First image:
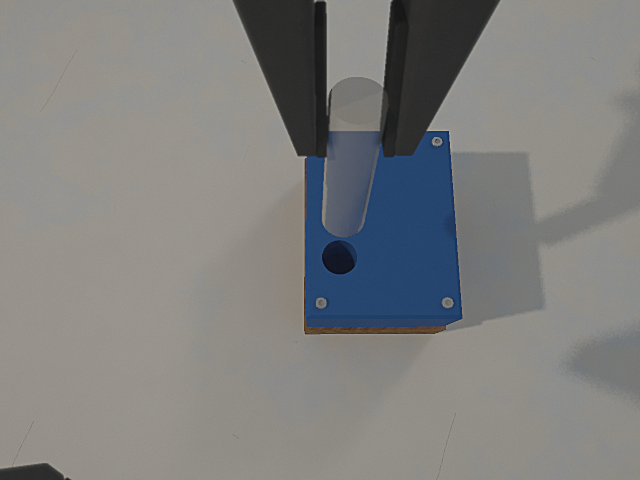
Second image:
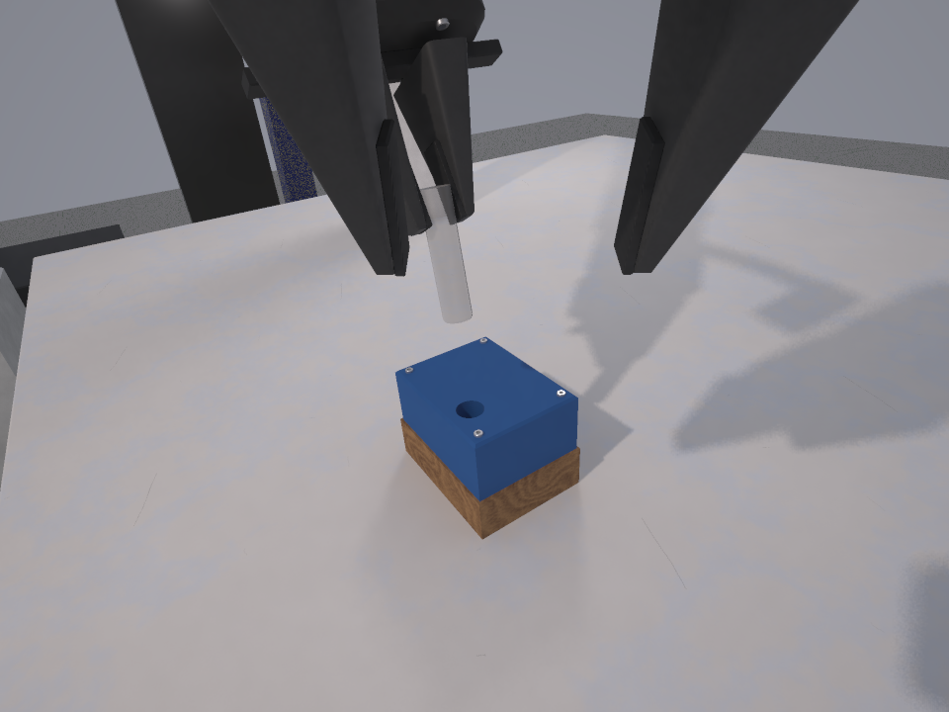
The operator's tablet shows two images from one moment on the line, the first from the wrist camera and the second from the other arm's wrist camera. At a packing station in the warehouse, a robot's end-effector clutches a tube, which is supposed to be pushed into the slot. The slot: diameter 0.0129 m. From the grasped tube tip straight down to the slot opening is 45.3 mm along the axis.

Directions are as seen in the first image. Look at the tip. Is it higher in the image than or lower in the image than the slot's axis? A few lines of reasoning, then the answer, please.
Tip at (342, 219), slot at (339, 257)
Gap along the axis ≈ 45.3 mm
Pushed straight in, it lands at (336, 255)
Its miss has a component of 2.0 px up in the image
Scale that way ≈ 2.66 px/mm
Offset = 2.0 / 2.66 = 0.8 mm
Final answer: higher

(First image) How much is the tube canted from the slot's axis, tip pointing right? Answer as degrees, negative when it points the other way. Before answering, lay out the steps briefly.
Tip at (342, 219)
50 mm back along its center line: (357, 104)
If it were straight, that would be at (356, 146)
The difference has a component of 2.6 px right
At about 5.04 px/mm, that's 2.6 / 5.04 = 0.5 mm
Its top leans asin(0.5 / 50) = 1° that way, so its tip points left
Final answer: -1

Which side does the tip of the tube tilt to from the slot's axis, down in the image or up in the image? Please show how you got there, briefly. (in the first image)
Tip at (342, 219)
50 mm back along its center line: (357, 104)
If it were straight, that would be at (356, 146)
The difference has a component of 43.8 px up in the image
At about 4.6 px/mm, that's 43.8 / 4.6 = 9.5 mm
Its top leans asin(9.5 / 50) = 11° that way, so its tip points down in the image
Final answer: down

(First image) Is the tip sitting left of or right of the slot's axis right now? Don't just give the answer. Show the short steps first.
Tip at (342, 219), slot at (339, 257)
Gap along the axis ≈ 45.3 mm
Pushed straight in, it lands at (336, 255)
Its miss has a component of 3.1 px left
Scale that way ≈ 2.73 px/mm
Offset = 3.1 / 2.73 = 1.1 mm
Final answer: left
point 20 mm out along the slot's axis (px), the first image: (342, 243)
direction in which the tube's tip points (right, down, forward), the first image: [-0.02, 0.44, 0.90]
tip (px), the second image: (458, 318)
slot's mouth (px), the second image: (470, 409)
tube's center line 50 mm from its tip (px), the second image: (434, 191)
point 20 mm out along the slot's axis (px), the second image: (466, 371)
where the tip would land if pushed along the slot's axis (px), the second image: (467, 409)
